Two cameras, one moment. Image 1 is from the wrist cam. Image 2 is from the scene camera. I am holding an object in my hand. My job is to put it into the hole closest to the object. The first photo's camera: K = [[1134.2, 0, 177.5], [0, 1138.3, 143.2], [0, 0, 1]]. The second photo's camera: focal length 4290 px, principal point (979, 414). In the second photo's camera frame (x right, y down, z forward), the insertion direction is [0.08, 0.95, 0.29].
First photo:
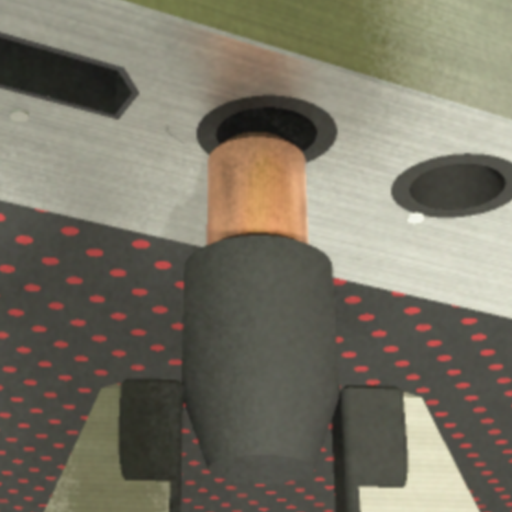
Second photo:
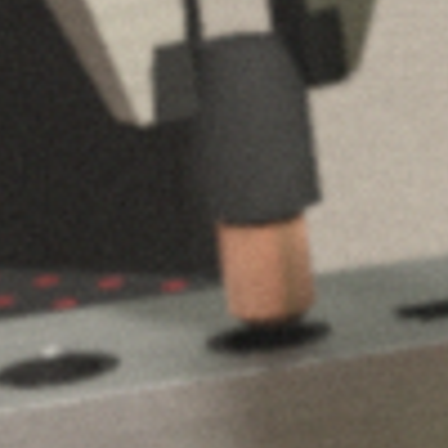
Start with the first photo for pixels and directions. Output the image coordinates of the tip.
(256, 150)
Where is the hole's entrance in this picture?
(266, 134)
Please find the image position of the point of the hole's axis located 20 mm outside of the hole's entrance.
(270, 306)
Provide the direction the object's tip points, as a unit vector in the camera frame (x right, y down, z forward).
[0.02, -0.85, 0.52]
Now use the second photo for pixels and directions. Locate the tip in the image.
(274, 318)
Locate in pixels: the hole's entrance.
(268, 337)
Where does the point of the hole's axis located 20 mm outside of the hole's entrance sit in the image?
(246, 175)
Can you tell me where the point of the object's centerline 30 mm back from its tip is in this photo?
(241, 74)
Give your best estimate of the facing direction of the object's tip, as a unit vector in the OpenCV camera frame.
[0.08, 0.95, 0.29]
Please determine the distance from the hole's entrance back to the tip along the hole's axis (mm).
2.0 mm
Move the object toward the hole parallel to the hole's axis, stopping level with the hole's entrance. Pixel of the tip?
(276, 334)
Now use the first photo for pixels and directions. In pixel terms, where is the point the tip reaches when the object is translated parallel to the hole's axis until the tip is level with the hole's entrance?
(255, 134)
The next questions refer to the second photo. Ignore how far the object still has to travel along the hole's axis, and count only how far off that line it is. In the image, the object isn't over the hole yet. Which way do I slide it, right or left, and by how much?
Left, 1.0 mm
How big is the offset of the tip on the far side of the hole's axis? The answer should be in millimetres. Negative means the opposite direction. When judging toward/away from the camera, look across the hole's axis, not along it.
+0.6
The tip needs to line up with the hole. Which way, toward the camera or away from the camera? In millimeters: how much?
Toward, 0.6 mm
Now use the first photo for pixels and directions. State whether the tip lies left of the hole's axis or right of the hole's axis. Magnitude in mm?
Left, 1.1 mm
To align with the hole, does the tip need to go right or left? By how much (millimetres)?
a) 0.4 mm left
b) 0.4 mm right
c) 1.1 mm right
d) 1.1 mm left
c
